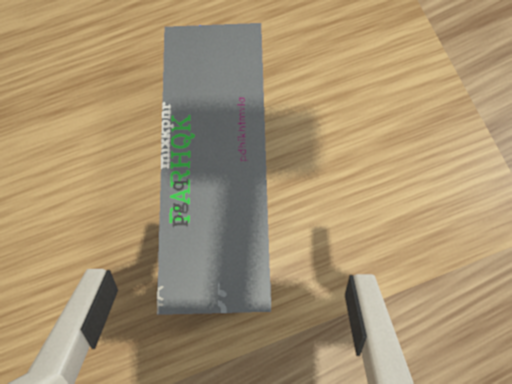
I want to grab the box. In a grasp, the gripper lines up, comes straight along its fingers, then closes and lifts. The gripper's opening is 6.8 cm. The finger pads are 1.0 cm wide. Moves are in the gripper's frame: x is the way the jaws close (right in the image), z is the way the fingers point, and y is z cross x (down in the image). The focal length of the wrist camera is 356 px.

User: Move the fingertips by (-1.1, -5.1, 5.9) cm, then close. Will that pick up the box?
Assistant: No
